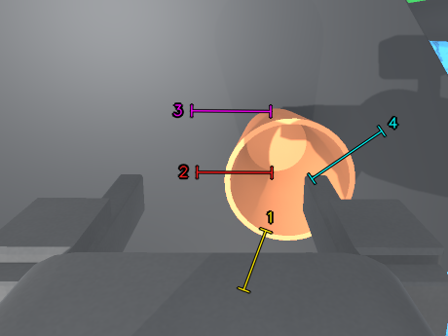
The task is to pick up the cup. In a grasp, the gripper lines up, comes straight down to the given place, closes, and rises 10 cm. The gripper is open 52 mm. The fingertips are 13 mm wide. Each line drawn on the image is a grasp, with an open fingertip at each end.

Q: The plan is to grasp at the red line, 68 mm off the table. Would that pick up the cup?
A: Yes
